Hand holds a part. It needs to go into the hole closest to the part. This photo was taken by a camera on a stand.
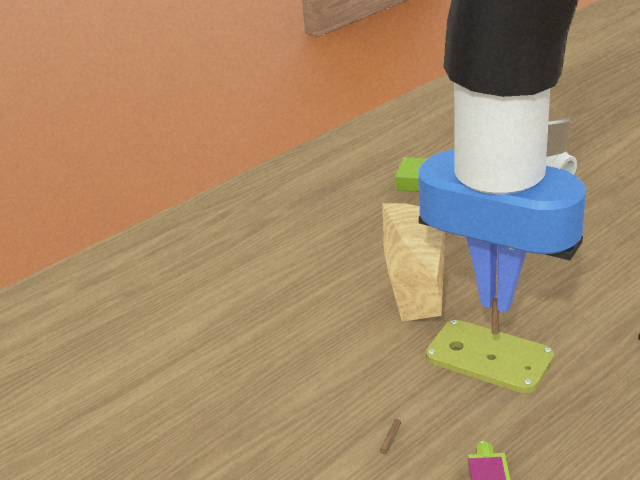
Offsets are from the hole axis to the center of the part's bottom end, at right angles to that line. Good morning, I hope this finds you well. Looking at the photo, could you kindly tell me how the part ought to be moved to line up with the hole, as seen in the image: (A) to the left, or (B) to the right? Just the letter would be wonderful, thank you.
A
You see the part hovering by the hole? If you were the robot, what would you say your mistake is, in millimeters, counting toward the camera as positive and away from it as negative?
-2.6 mm
